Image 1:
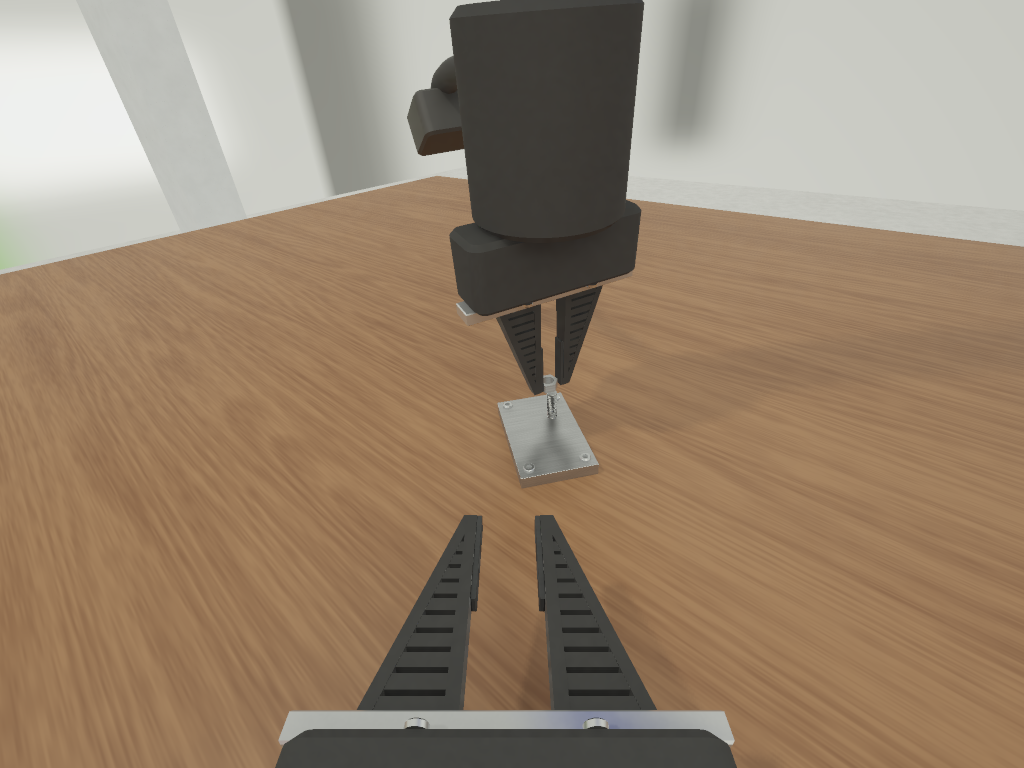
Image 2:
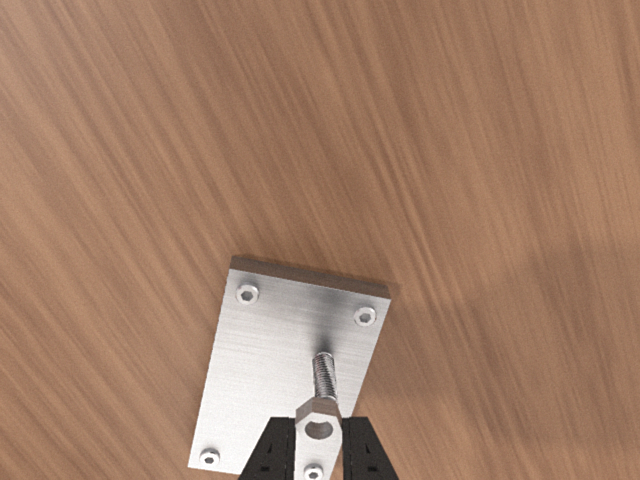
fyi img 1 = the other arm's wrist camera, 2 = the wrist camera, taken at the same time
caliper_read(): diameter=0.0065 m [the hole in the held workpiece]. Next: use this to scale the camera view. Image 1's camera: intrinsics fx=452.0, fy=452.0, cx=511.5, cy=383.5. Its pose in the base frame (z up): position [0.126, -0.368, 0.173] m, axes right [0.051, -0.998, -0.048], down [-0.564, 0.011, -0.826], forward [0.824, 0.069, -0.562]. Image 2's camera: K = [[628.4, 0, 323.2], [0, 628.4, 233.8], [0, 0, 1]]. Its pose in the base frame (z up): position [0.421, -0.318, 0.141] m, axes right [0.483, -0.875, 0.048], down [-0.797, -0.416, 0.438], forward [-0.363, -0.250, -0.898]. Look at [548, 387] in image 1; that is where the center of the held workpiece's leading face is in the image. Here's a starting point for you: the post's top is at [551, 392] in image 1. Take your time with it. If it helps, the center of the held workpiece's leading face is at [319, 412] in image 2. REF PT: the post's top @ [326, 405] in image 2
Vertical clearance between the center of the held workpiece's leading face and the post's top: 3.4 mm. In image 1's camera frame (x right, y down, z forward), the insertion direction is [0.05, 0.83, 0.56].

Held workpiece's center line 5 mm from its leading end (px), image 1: [548, 380]
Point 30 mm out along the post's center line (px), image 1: [551, 346]
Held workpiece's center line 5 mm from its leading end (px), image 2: [318, 429]
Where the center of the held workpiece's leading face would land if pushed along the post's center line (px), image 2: [318, 402]
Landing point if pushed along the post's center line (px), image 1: [548, 392]
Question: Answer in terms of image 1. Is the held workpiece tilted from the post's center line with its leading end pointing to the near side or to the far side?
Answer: Far side
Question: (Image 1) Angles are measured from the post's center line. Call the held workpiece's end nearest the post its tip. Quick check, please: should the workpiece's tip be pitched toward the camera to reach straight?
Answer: Yes
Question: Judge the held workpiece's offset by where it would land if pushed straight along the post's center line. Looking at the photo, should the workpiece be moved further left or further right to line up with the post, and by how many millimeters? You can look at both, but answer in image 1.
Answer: Further right, 2.1 mm
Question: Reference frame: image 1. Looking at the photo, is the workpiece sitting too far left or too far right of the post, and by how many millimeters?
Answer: Too far left, 2.1 mm
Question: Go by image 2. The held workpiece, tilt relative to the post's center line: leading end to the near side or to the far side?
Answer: Near side
